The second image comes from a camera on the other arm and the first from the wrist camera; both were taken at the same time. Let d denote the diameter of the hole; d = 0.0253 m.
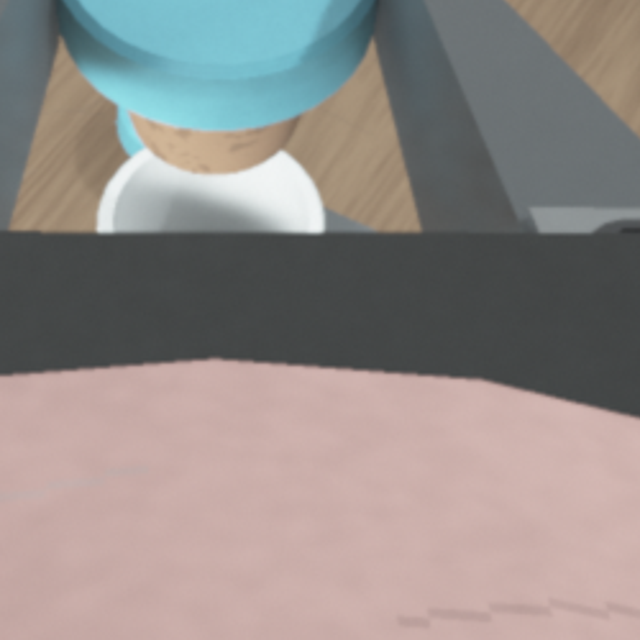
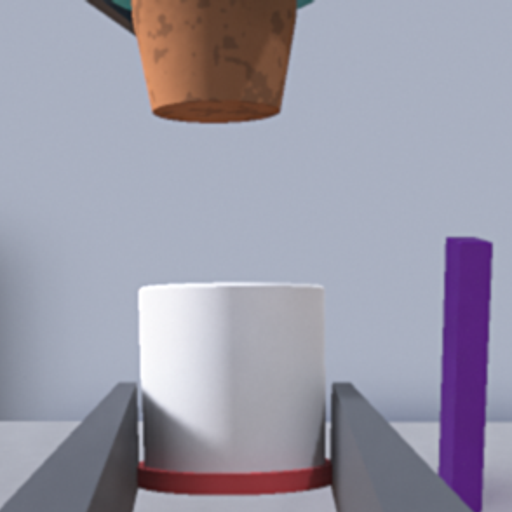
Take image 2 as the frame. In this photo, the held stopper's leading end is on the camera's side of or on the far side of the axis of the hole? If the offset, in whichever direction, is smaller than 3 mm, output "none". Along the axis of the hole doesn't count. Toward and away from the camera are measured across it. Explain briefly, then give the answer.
Image 2: leading end at [216, 112], hole at [232, 287]
Image 1: leading end at [214, 106], hole at [211, 218]
Let g be the gap along the axis, d the offset away from image 2's camera, and s the offset to the right in image 2
s ≈ -2.0 mm
In image 2 it looks 26.3 mm out along the axis: 1.0 g - 0.05 d = 26.3
In image 1 it looks 0.3 mm across the axis (right is positive): -0.89 d + 0.46 s = 0.3
Solving: g = 26.2 mm, d = -1.4 mm
Final answer: none

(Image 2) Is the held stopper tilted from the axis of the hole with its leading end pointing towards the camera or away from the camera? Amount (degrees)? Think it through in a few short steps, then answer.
Leading end at [216, 112]
10 mm back along its center line: [215, 43]
If it were straight, that would be at [215, 43]
The difference has a component of 0.2 px towards the camera
At about 1.7 px/mm, that's 0.2 / 1.7 = 0.1 mm
Its back end leans asin(0.1 / 10) = 1° that way, so its leading end points away from the camera
Final answer: Away, 1 degree

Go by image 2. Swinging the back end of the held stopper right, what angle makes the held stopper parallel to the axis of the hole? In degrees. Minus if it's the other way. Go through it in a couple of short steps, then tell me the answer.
Leading end at [216, 112]
10 mm back along its center line: [215, 43]
If it were straight, that would be at [215, 43]
The difference has a component of 0.0 px left
At about 6.61 px/mm, that's 0.0 / 6.61 = 0.0 mm
Its back end leans asin(0.0 / 10) = 0° that way
Final answer: 0
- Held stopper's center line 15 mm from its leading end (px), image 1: [216, 22]
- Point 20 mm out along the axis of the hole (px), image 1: [211, 123]
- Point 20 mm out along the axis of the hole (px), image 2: [230, 156]
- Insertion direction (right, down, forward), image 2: [0.01, 0.99, 0.14]
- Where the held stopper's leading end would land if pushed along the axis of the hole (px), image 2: [219, 287]
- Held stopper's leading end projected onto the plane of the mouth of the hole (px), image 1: [213, 234]

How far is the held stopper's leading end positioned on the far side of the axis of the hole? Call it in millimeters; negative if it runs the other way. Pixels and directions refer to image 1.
-2.4

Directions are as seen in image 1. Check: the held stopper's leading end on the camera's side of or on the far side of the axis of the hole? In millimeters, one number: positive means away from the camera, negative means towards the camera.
-2.4
